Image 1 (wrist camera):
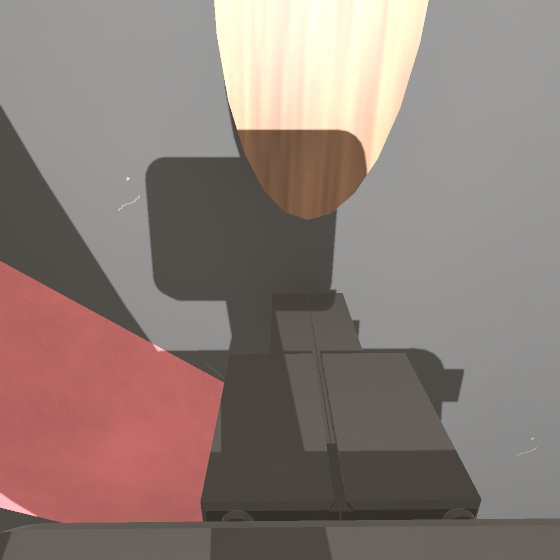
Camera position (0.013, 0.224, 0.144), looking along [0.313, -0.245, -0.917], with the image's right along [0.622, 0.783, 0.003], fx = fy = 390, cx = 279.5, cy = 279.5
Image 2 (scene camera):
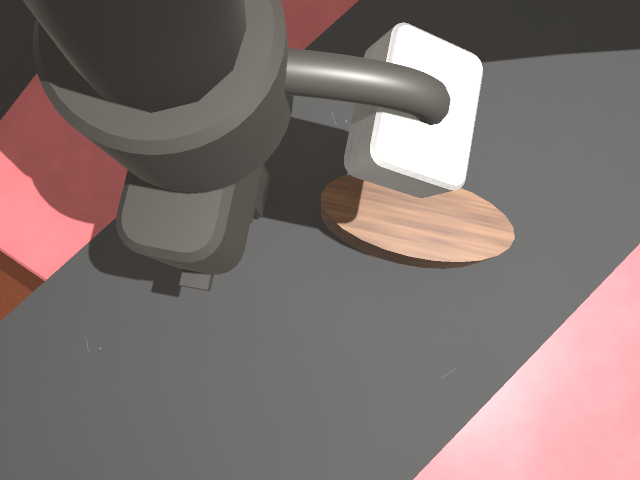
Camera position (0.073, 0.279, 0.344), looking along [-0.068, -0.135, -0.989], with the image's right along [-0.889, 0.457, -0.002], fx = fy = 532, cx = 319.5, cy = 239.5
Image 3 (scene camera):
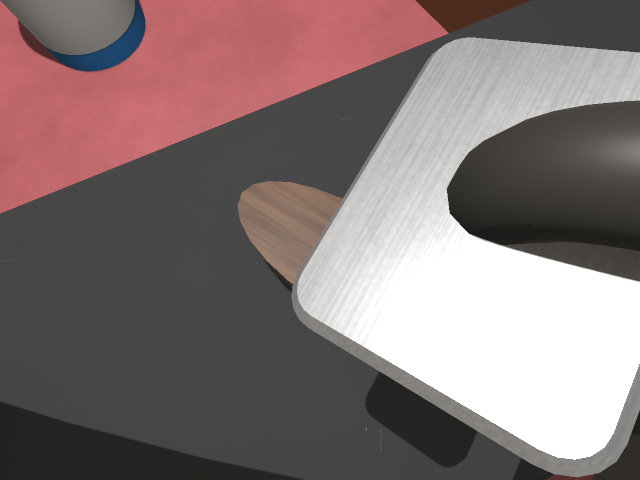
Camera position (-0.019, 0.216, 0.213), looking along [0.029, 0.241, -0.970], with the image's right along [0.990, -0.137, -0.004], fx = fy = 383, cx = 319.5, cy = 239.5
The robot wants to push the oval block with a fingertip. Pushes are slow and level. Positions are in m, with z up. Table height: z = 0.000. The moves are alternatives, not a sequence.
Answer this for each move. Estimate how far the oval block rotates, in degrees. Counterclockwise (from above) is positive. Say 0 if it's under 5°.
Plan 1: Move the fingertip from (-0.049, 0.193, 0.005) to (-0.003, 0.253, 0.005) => 0
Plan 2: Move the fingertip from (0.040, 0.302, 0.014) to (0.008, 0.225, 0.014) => -43
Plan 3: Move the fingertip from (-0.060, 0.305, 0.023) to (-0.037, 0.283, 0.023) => 0
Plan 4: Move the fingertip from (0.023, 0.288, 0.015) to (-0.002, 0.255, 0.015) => 0
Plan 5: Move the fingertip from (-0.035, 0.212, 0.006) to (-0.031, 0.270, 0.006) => -33
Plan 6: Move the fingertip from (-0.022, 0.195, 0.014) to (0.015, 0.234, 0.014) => 35
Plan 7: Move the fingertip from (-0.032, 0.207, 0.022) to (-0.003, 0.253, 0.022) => 0
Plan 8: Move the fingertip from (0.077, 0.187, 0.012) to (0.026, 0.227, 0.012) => 0
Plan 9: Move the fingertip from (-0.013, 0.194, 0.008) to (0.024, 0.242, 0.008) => 45
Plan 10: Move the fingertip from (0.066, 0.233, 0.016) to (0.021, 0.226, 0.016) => -24
